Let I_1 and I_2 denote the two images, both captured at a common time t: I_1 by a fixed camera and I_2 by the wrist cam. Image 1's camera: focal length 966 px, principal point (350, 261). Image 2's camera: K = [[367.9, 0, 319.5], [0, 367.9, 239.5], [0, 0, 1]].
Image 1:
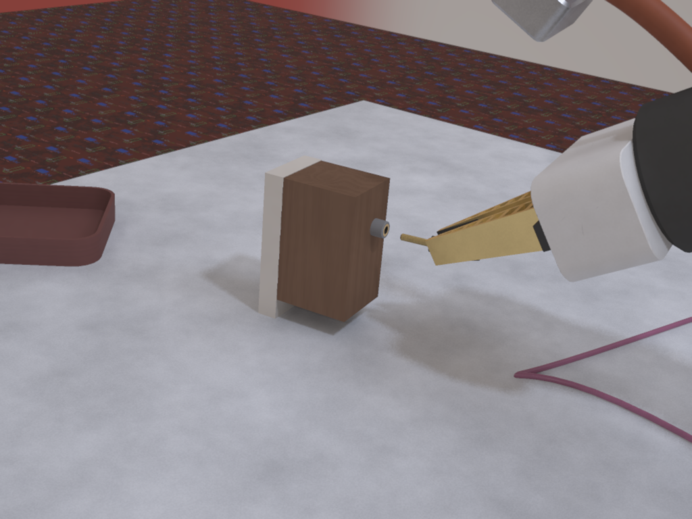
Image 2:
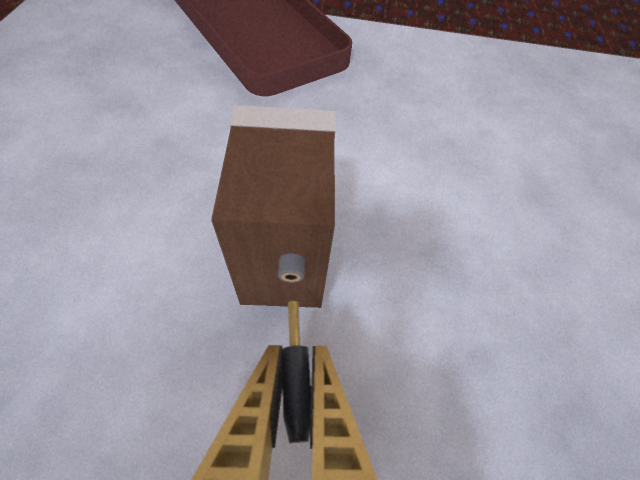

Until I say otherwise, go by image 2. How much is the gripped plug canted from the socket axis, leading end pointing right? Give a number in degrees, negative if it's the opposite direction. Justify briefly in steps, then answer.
Leading end at (293, 301)
30 mm back along its center line: (296, 385)
If it were straight, that would be at (288, 385)
The difference has a component of 8.5 px right
At about 3.0 px/mm, that's 8.5 / 3.0 = 2.8 mm
Its back end leans asin(2.8 / 30) = 5° that way, so its leading end points left
Final answer: -5
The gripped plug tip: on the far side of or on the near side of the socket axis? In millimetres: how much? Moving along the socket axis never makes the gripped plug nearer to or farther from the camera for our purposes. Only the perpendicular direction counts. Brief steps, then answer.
Image 2: leading end at (293, 301), socket at (290, 277)
Image 1: leading end at (401, 236), socket at (386, 230)
Let g be the gap along the axis, d the offset away from image 2's camera, and s the offset to the right in image 2
s ≈ 1.4 mm
In image 2 it looks 9.0 mm out along the axis: 0.9 g + 0.43 d = 9.0
In image 1 it looks 1.2 mm across the axis (down is positive): 0.93 d - 0.37 s = 1.2
Solving: g = 9.1 mm, d = 1.8 mm
Final answer: 1.8 mm to the far side
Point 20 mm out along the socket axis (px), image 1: (417, 239)
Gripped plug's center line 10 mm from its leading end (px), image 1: (417, 240)
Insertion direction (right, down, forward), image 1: [-0.87, -0.26, 0.42]
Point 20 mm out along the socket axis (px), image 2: (287, 327)
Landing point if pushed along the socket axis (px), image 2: (294, 279)
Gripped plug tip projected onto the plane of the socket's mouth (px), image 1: (386, 232)
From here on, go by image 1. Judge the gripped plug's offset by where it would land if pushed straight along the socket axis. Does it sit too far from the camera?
Yes.
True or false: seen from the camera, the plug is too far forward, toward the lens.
False
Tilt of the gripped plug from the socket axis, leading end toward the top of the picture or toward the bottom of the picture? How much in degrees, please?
2° down
